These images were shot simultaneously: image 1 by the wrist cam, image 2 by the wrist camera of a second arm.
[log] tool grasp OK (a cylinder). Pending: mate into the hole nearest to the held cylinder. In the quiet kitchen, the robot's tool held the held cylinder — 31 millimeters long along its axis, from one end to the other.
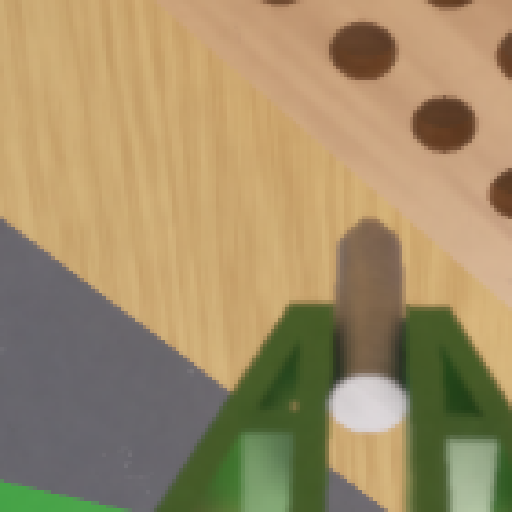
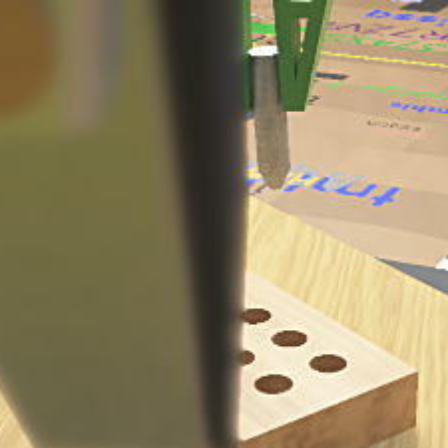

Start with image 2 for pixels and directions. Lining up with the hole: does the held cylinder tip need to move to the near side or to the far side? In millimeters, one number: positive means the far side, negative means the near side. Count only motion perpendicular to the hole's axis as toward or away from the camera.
-2.6
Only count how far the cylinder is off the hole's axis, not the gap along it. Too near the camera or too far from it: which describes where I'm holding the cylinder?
Too far from it.
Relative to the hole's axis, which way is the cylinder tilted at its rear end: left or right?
left
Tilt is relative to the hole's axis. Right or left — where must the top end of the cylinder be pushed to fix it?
It must be pushed to the right.
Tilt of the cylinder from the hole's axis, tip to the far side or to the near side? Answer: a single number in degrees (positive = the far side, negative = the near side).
0
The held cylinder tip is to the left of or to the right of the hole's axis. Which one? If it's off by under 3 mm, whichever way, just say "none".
none
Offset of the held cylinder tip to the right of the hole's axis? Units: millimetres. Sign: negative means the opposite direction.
-2.3
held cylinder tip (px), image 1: (370, 228)
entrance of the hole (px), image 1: (363, 51)
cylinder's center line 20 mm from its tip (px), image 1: (369, 337)
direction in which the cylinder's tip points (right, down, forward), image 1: [0.03, -0.58, 0.82]
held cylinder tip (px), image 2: (275, 187)
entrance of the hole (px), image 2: (289, 338)
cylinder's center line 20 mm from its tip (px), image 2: (269, 100)
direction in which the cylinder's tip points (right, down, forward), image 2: [0.06, 0.83, 0.56]
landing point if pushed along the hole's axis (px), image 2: (280, 334)
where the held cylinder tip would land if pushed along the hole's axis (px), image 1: (383, 65)
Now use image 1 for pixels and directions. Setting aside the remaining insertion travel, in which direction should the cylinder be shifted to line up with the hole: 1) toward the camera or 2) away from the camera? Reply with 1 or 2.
1
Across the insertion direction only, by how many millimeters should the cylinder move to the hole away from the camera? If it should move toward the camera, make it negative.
-1.9 mm
